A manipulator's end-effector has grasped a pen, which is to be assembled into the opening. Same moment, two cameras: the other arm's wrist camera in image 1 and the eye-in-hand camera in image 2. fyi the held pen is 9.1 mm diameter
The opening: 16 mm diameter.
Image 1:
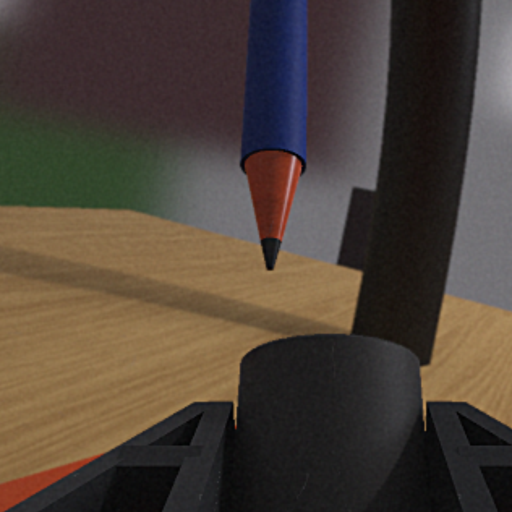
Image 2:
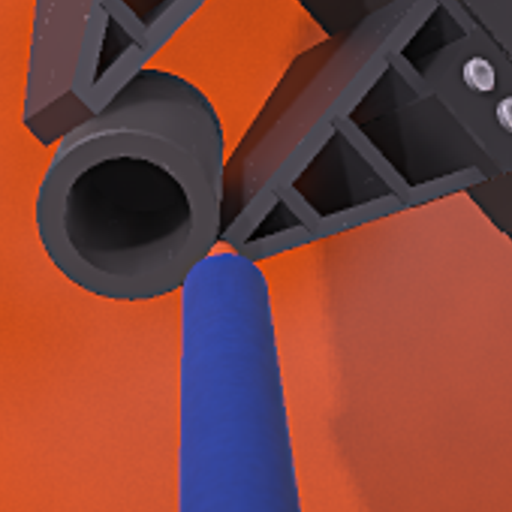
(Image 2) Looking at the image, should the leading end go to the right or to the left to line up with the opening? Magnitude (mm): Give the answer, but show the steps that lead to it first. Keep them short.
Leading end at (221, 240), opening at (127, 217)
Gap along the axis ≈ 8.9 mm
Pushed straight in, it lands at (223, 213)
Its miss has a component of 94.0 px to the right
Scale that way ≈ 8.02 px/mm
Offset = 94.0 / 8.02 = 11.7 mm
Answer: Left, 11.7 mm

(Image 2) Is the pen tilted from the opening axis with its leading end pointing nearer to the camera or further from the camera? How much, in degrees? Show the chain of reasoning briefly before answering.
Leading end at (221, 240)
50 mm back along its center line: (237, 472)
If it were straight, that would be at (209, 481)
The difference has a component of 12.6 px nearer to the camera
At about 11.07 px/mm, that's 12.6 / 11.07 = 1.1 mm
Its rear end leans asin(1.1 / 50) = 1° that way, so its leading end points further from the camera
Answer: Further, 1°

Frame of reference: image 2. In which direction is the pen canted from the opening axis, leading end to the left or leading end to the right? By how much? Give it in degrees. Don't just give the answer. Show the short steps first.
Leading end at (221, 240)
50 mm back along its center line: (237, 472)
If it were straight, that would be at (209, 481)
The difference has a component of 25.5 px to the right
At about 12.7 px/mm, that's 25.5 / 12.7 = 2.0 mm
Its rear end leans asin(2.0 / 50) = 2° that way, so its leading end points to the left
Answer: Left, 2°

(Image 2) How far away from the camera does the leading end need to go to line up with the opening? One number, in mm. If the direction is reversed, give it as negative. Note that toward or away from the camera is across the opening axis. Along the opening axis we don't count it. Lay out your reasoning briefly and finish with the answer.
Image 2: leading end at (221, 240), opening at (127, 217)
Image 1: leading end at (270, 269), opening at (330, 363)
Let g be the gap along the axis, d the offset away from image 2's camera, and s the offset to the right in image 2
s ≈ 11.7 mm
In image 2 it looks -0.1 mm out along the axis: 0.37 g + 0.92 d - 0.1 s = -0.1
In image 1 it looks 11.3 mm out along the axis: 0.95 g - 0.23 d + 0.19 s = 11.3
Solving: g = 9.0 mm, d = -2.4 mm
Answer: 2.4
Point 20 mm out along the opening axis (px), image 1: (330, 227)
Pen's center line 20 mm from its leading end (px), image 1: (274, 136)
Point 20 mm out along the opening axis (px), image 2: (110, 283)
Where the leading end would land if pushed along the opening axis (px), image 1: (266, 338)
